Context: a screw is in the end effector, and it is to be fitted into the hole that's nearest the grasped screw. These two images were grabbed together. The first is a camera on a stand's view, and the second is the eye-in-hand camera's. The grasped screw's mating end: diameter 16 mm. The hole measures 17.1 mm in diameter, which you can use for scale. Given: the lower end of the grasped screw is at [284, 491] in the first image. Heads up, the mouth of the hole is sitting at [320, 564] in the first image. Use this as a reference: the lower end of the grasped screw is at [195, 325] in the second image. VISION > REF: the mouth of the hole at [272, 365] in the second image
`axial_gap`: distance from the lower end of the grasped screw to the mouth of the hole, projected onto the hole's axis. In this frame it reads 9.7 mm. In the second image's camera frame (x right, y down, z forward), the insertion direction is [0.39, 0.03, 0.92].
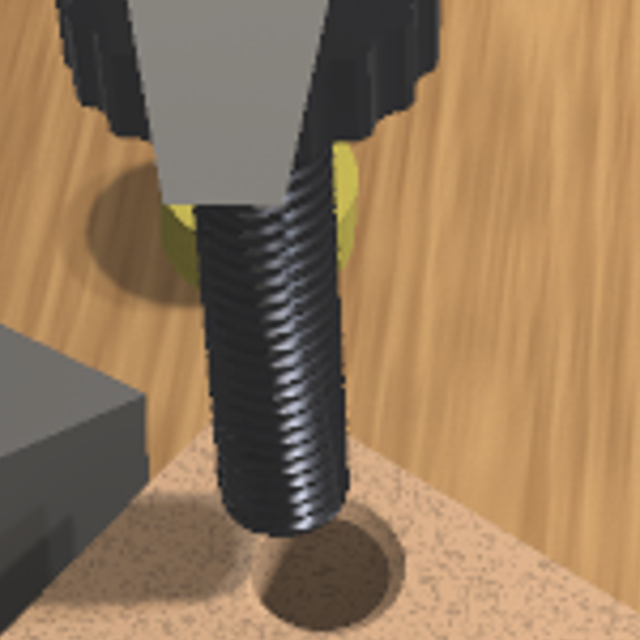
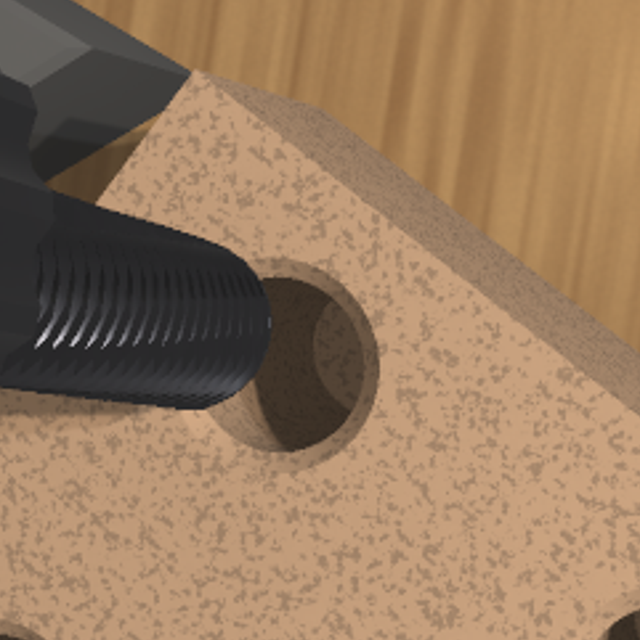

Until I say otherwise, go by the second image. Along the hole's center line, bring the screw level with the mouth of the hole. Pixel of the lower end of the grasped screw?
[225, 322]

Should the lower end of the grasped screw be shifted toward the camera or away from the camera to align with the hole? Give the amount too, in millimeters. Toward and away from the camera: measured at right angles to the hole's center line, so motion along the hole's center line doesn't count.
toward, 4 mm

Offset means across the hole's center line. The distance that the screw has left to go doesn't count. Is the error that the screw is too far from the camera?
Yes

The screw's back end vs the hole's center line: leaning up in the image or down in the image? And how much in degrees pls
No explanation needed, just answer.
up, 6.4°

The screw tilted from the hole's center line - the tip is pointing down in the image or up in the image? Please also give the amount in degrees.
down, 6.4°

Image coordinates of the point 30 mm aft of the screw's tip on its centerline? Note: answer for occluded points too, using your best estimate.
[52, 294]

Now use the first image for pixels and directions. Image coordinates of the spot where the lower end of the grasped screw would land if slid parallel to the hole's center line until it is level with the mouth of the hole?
[282, 537]

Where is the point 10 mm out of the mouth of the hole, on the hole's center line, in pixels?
[324, 517]

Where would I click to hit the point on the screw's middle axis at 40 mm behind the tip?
[267, 249]

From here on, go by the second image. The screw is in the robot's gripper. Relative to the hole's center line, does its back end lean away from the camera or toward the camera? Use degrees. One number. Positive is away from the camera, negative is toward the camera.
3.3

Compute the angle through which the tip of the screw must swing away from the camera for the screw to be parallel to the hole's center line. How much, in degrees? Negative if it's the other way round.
3.3

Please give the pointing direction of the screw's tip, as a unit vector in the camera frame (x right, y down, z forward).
[0.45, 0.13, 0.88]

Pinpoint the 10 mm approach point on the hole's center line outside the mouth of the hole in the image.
[242, 370]

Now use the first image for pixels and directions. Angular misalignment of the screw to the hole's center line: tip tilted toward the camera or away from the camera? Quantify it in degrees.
toward, 5.6°

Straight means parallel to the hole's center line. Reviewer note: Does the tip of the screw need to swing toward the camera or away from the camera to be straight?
The tip needs to swing 5.6° away from the camera.
